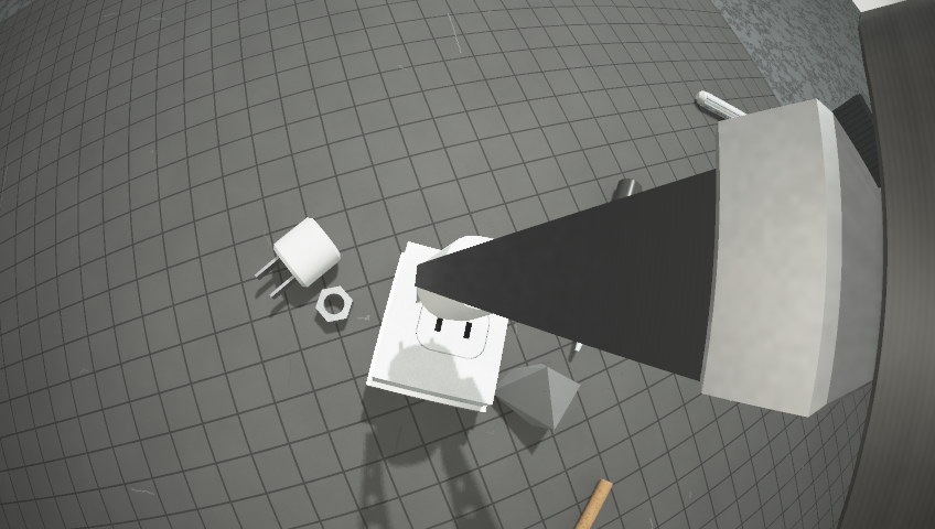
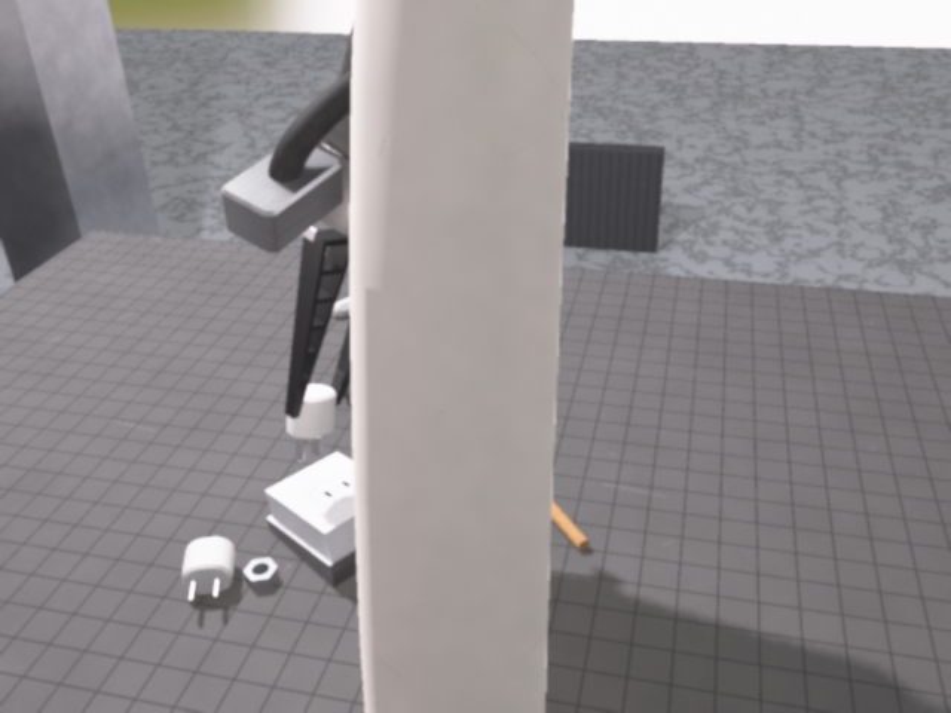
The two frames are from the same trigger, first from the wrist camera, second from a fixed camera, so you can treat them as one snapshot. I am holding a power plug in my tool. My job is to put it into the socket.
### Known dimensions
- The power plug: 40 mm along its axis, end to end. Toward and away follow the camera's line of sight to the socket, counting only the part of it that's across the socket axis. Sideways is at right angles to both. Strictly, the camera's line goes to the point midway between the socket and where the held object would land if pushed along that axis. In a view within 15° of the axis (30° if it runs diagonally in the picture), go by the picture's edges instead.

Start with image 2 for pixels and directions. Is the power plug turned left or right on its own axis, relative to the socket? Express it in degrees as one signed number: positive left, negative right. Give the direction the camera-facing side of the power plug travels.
-13

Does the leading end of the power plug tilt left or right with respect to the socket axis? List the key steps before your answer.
Leading end at (307, 457)
30 mm back along its center line: (311, 407)
If it were straight, that would be at (297, 411)
The difference has a component of 14.8 px right
At about 1.86 px/mm, that's 14.8 / 1.86 = 8.0 mm
Its tail end leans asin(8.0 / 30) = 15° that way, so its leading end points left
Answer: left

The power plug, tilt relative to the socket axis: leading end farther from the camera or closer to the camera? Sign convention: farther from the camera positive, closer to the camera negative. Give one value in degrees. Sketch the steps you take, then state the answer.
If it were straight, the power plug would be seen about 59° from end-on
It's seen about 67° from end-on
Its tail end leans 67 - 59 = 8° farther from the camera, so its leading end points closer to the camera
Answer: -8

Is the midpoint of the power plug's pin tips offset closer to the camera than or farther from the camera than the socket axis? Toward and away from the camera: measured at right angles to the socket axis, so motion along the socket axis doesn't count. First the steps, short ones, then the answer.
Image 2: leading end at (307, 457), socket at (337, 489)
Image 1: leading end at (433, 297), socket at (453, 326)
Let g be the gap along the axis, d the offset away from image 2's camera, and s the offset to the right in image 2
s ≈ -12.2 mm
In image 2 it looks 20.7 mm out along the axis: 0.83 g + 0.55 d + 0.01 s = 20.7
In image 1 it looks 4.1 mm out along the axis: 0.28 g + 0.96 d - 0.04 s = 4.1
Solving: g = 28.0 mm, d = -4.4 mm
Answer: closer

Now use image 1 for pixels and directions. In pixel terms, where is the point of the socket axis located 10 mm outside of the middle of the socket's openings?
(457, 321)

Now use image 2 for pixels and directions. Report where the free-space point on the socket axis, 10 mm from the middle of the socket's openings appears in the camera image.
(333, 474)

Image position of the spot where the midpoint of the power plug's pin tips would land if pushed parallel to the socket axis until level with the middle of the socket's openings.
(316, 498)

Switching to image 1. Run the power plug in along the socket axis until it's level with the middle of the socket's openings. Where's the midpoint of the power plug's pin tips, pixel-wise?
(425, 315)

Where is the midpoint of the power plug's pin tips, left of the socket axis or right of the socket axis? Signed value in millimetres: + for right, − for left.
-12.8

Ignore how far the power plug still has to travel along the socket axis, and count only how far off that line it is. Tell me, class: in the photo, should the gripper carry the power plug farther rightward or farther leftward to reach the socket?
It should carry it farther rightward.
